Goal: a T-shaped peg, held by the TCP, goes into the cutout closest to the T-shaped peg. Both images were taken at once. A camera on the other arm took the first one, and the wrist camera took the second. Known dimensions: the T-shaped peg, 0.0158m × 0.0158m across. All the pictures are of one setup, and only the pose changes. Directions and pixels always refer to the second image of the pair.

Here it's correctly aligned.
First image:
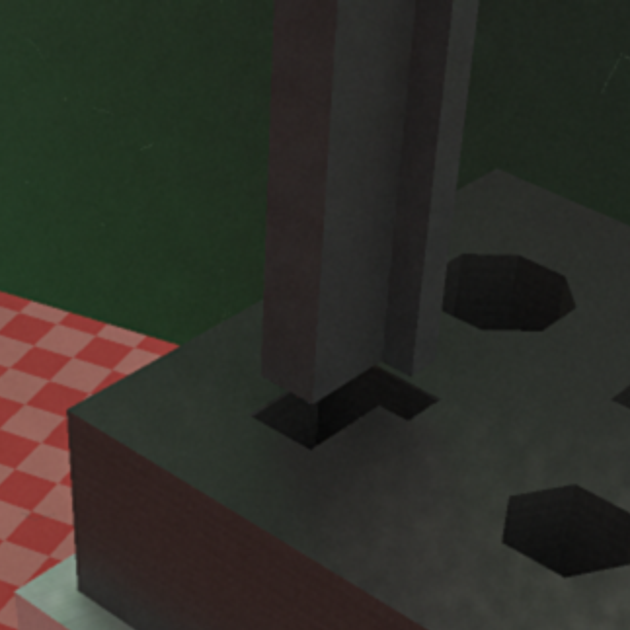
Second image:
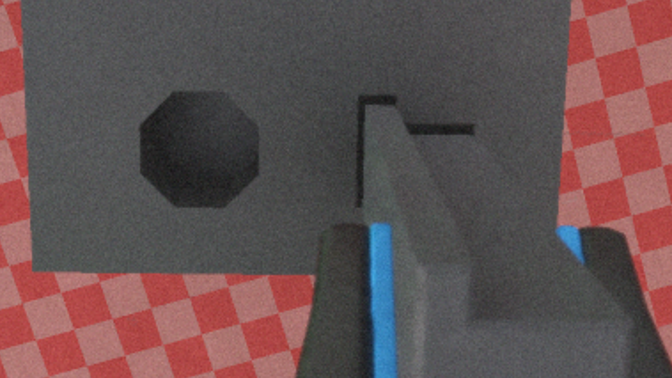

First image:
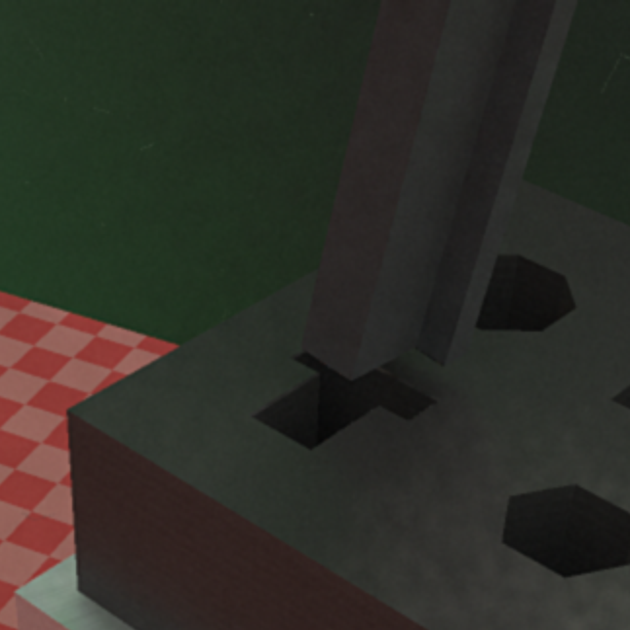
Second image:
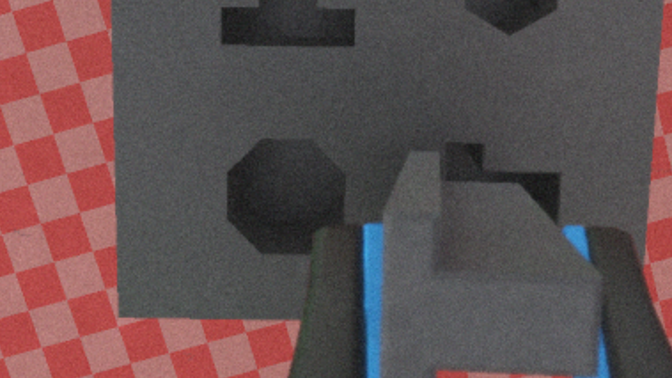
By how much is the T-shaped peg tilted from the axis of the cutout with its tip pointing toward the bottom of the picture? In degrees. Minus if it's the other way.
6
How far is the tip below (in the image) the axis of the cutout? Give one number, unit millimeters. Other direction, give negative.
0.0
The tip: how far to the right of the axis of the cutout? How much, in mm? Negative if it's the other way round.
-6.3

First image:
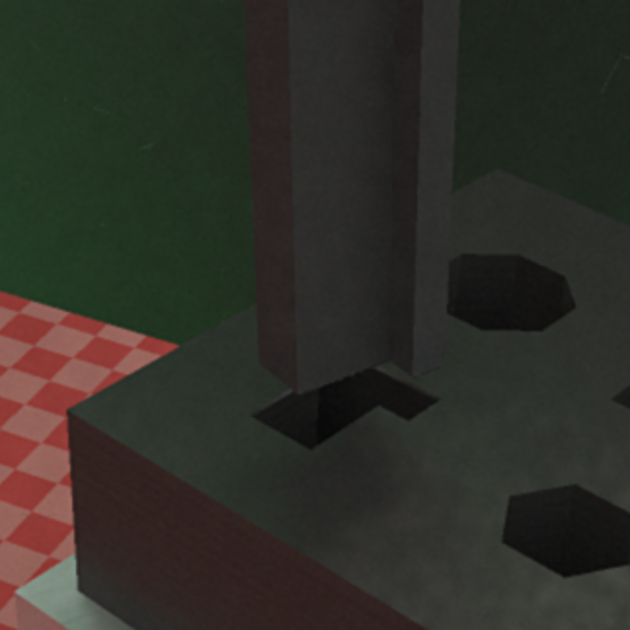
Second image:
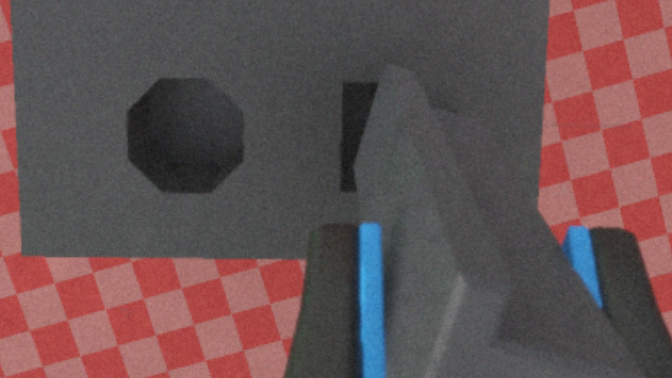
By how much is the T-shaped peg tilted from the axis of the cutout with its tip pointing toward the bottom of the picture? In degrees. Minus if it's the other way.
-5
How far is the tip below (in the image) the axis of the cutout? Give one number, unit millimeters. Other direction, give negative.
-2.9
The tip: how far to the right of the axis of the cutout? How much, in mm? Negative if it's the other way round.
2.8

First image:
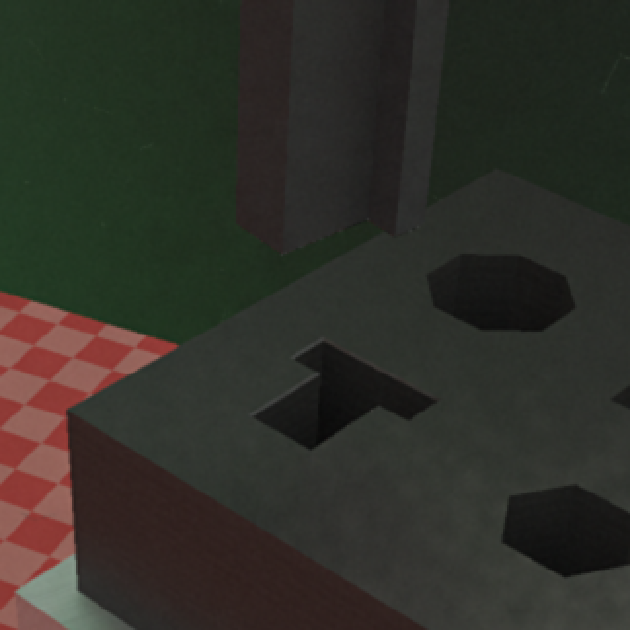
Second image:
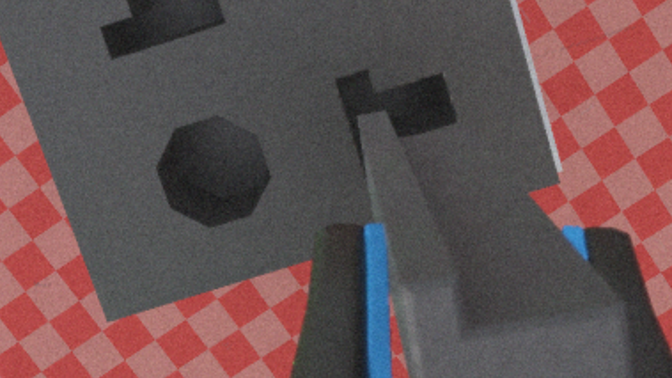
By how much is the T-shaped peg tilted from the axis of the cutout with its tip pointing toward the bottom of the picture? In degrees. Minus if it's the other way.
0
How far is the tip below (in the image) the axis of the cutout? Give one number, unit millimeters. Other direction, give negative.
3.5
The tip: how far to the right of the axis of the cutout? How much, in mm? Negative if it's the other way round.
1.1
